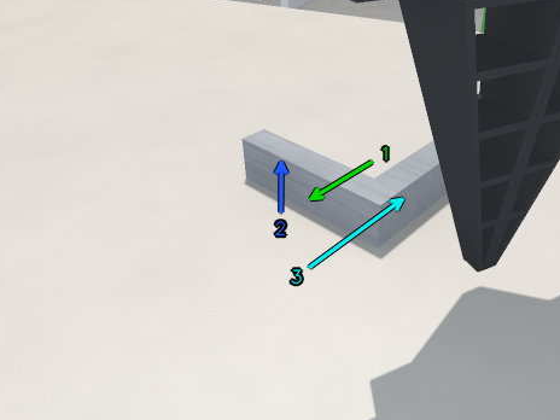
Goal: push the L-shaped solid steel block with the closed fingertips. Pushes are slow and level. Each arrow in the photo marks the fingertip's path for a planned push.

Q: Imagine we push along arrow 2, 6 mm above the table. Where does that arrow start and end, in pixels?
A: From [280, 211] to [281, 163]

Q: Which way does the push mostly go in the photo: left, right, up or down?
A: up

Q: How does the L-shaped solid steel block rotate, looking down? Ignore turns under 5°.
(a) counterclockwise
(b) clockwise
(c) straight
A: b
